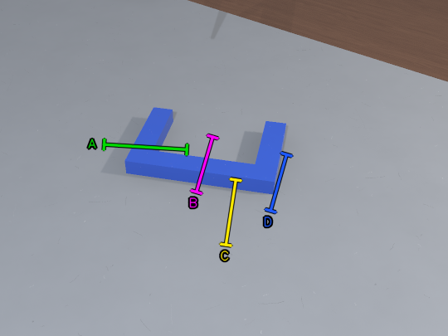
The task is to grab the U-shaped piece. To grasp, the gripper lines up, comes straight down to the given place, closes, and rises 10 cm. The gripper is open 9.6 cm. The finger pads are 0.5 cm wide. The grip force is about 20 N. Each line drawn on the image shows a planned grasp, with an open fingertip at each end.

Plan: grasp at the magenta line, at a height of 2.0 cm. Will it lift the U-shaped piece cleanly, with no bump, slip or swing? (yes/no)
no
